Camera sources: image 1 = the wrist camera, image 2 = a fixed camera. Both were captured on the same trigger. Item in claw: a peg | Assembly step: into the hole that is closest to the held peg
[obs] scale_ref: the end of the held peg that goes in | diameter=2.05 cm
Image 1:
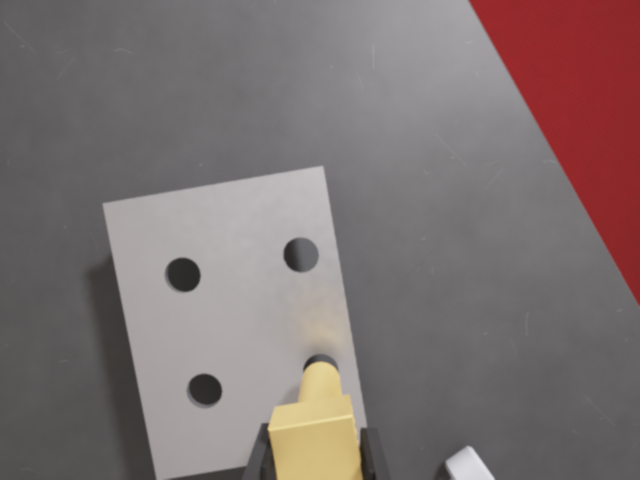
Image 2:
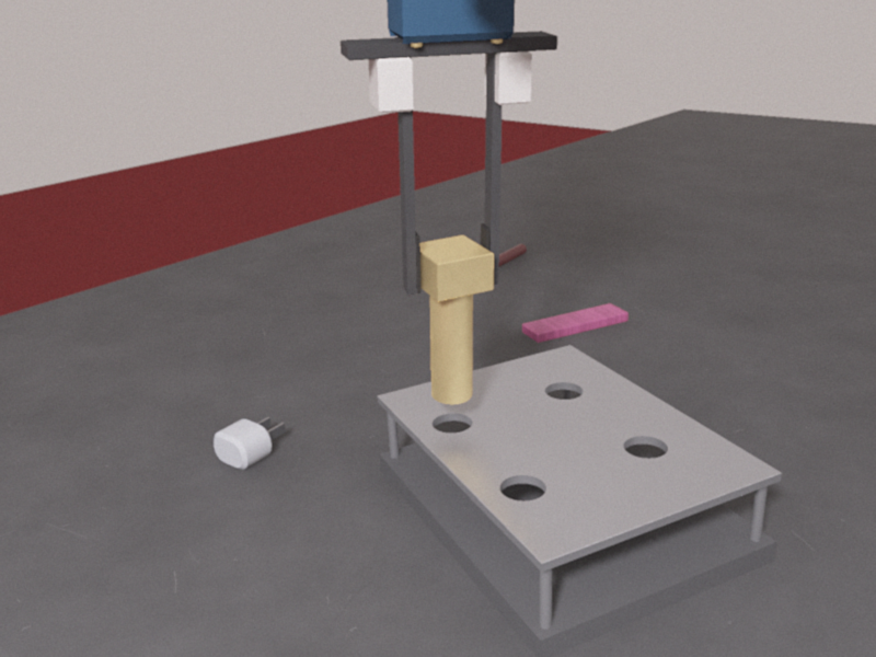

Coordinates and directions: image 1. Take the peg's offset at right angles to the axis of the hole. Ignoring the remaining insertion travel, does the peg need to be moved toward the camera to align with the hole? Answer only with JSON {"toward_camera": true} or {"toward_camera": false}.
{"toward_camera": false}
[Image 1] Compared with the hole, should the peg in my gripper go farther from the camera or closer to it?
It should go farther from the camera.
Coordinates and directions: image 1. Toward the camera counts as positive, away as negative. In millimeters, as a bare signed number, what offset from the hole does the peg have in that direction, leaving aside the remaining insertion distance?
1.6
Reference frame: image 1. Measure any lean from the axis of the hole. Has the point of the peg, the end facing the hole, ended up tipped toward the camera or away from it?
Away from it
